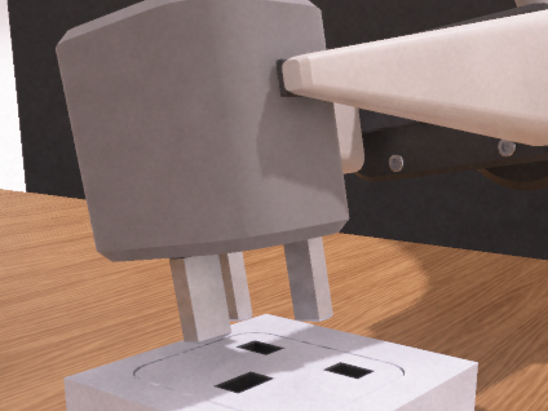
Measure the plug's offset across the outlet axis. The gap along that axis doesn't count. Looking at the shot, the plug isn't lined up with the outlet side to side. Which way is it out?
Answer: Left
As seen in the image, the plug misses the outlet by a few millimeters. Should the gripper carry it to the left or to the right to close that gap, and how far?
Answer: To the right, 6.1 mm
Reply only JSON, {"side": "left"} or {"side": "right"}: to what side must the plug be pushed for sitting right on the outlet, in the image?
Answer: {"side": "right"}
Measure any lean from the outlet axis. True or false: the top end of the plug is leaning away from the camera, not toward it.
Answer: True
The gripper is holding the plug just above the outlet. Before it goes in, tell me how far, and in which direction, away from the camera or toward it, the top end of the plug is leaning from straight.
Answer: 8 degrees, away from the camera
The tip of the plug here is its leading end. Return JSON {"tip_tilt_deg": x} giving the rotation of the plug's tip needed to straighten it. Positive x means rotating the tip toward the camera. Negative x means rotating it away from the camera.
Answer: {"tip_tilt_deg": -8}
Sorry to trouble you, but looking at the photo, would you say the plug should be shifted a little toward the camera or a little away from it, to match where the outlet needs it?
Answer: toward
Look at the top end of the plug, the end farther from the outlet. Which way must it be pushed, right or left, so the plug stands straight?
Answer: Right
